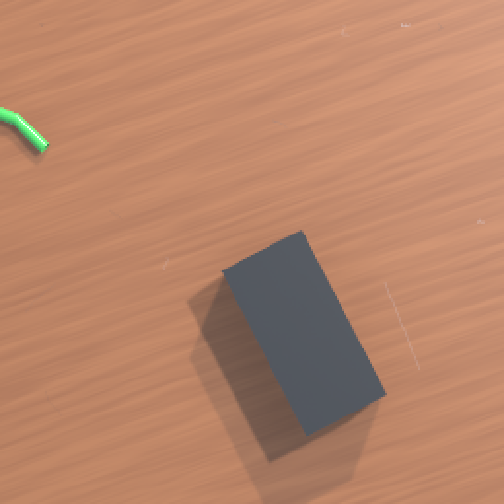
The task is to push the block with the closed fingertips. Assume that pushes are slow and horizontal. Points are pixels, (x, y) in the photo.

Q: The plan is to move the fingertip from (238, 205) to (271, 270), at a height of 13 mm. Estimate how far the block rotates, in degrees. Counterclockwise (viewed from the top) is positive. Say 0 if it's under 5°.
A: 0

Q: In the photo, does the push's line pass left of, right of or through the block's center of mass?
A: Through it

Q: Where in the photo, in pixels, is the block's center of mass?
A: (303, 332)

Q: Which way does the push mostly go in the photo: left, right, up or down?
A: down
